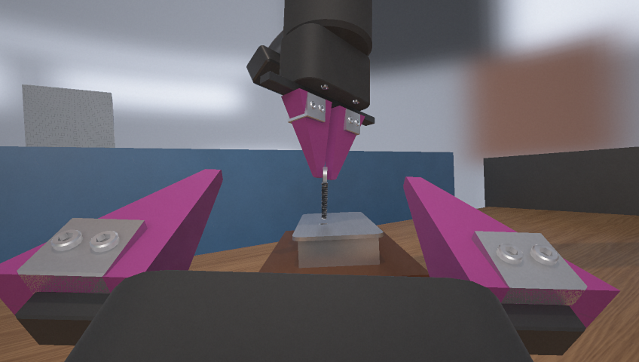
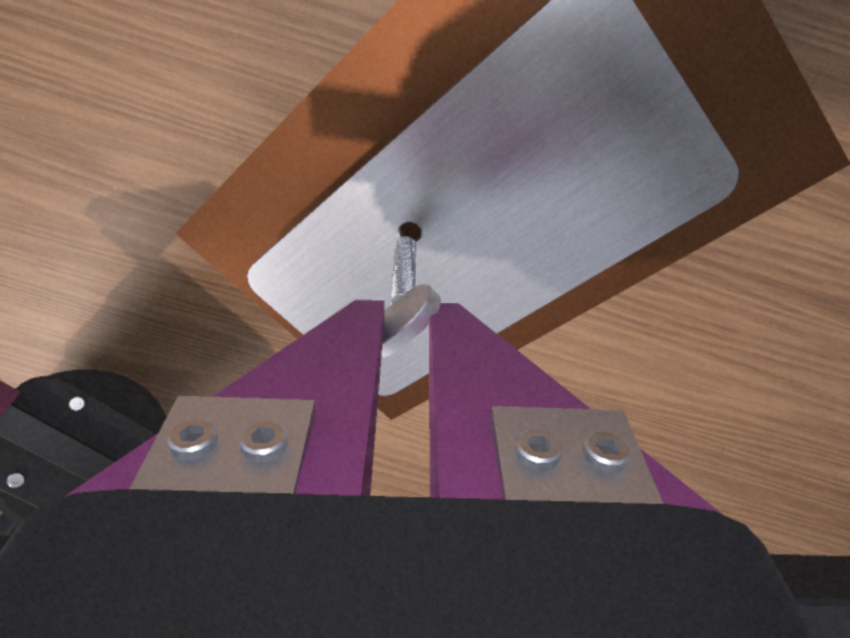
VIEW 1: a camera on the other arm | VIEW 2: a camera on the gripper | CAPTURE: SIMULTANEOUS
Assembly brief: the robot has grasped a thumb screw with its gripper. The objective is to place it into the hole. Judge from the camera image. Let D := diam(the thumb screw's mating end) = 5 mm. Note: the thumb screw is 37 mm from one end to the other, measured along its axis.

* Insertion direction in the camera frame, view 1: [0.04, 1.00, 0.02]
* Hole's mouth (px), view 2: (410, 233)
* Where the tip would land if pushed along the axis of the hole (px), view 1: (324, 224)
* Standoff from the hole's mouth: 3.5 mm
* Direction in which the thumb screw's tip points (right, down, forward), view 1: [-0.02, 0.99, -0.13]
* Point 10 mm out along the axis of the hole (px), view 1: (322, 209)
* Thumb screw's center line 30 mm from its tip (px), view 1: (324, 177)
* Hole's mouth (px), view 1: (323, 223)
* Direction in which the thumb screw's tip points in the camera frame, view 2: [-0.01, -0.55, 0.84]
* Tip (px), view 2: (405, 245)

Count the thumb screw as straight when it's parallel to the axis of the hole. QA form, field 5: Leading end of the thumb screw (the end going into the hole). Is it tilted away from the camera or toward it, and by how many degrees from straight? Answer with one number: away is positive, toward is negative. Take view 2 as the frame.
5.9°

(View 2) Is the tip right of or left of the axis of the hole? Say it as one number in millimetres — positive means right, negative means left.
0.0
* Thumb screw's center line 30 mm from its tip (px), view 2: (402, 315)
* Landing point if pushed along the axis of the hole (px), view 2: (408, 238)
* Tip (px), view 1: (324, 219)
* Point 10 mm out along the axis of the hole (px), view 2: (402, 254)

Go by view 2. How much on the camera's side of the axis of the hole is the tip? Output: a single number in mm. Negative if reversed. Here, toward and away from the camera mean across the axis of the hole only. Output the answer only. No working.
-1.4

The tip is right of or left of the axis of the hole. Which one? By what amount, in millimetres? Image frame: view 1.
Right, 0.7 mm
